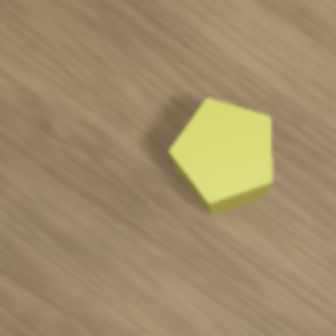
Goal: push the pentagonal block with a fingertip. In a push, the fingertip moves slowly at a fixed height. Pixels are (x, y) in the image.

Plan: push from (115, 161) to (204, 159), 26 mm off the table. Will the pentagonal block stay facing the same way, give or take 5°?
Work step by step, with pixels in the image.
In the image, it goes mostly right.
The center of mass is at (225, 160).
The push's line passes through the center of mass.
Pushing right, through the center of mass, slides it with almost no turn.
Answer: Yes.
